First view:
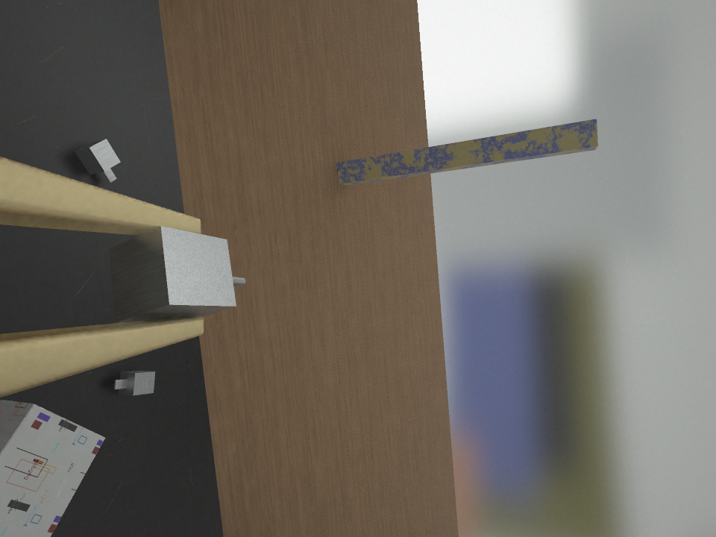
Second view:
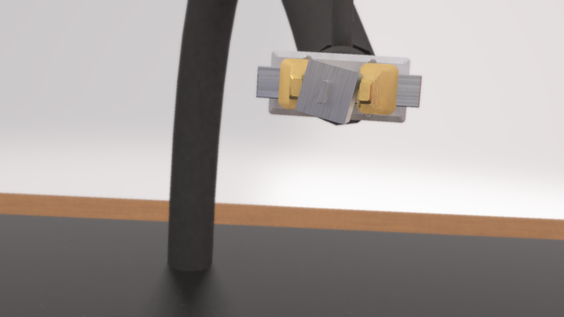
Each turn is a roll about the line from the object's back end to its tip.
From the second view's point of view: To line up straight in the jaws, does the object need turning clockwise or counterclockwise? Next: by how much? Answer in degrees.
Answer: counterclockwise, 12 degrees

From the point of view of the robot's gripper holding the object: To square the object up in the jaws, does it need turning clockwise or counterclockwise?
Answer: clockwise

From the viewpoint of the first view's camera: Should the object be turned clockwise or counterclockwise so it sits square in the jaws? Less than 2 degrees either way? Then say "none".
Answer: clockwise
